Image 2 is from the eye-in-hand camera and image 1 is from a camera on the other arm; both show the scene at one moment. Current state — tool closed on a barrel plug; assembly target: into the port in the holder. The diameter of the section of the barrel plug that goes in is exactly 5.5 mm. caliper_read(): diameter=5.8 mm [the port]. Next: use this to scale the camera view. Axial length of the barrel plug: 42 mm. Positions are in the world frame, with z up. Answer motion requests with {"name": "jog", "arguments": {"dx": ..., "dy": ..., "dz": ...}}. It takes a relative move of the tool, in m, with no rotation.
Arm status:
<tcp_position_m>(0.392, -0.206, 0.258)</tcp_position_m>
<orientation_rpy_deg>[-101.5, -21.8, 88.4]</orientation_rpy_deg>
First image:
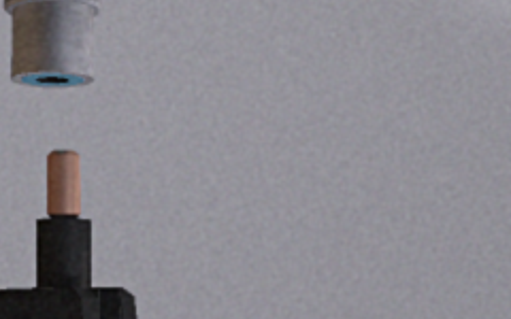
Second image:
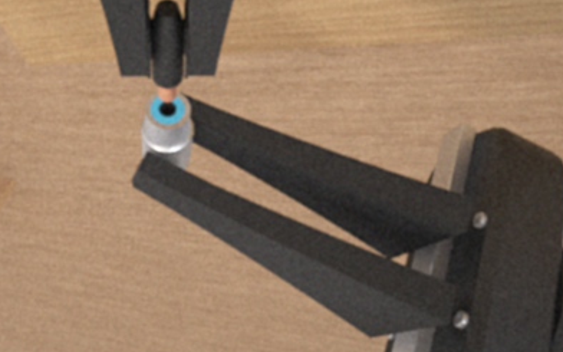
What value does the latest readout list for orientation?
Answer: [-101.5, -21.8, 88.4]
